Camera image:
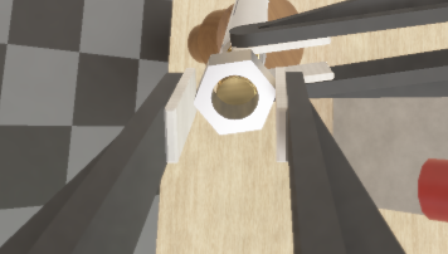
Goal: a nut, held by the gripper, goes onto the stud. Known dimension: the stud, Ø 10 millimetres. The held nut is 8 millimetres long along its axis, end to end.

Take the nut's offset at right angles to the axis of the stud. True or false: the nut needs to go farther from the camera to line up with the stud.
True
